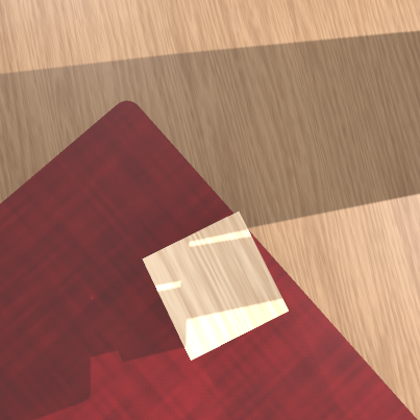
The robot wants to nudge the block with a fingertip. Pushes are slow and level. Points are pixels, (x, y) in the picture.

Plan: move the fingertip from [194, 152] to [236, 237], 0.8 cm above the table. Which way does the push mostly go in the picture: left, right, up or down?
down

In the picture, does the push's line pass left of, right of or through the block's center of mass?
Right of it

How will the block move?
It slides, and turns clockwise by about 25° (seen from above).
